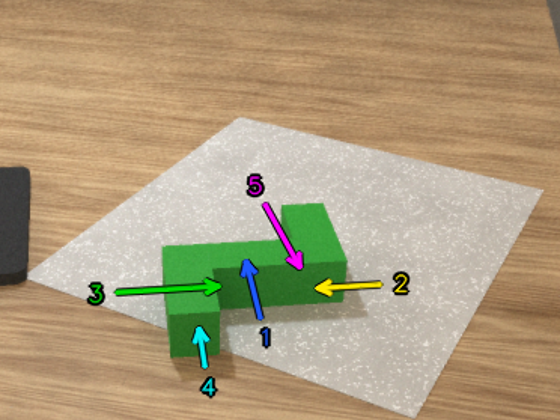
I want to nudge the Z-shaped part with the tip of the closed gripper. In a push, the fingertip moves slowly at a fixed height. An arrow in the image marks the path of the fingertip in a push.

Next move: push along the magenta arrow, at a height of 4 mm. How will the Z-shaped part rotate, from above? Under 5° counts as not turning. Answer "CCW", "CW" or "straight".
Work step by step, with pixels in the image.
The push goes from (265, 204) to (299, 266).
In the image, it goes mostly down.
The center of mass is at (252, 274). Projected to the push's height, it's at (252, 288).
The push's line passes right of the center of mass.
Pushing down, right of the center of mass, turns it clockwise.
Answer: CW
